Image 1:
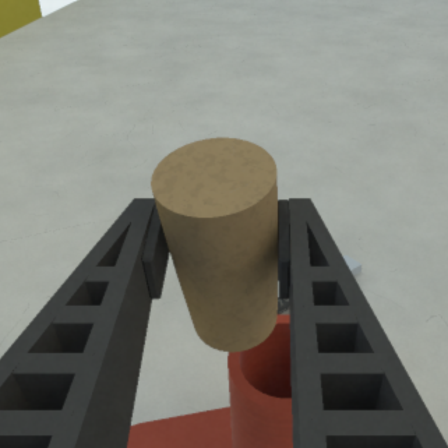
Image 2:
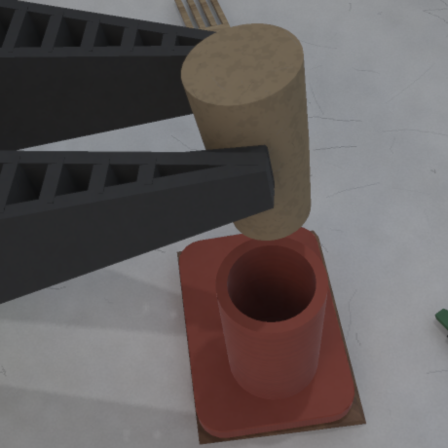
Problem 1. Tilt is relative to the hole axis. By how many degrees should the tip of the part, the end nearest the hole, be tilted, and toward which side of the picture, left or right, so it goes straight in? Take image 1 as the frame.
3° to the left
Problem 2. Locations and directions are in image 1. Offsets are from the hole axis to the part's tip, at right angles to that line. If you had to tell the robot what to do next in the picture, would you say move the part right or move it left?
I'd say move it right.
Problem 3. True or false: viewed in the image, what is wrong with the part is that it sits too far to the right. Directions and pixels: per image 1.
False
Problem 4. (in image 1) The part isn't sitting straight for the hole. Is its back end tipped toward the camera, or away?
Toward
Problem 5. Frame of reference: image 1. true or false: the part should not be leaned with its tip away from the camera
true
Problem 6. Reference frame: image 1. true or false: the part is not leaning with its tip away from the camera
false
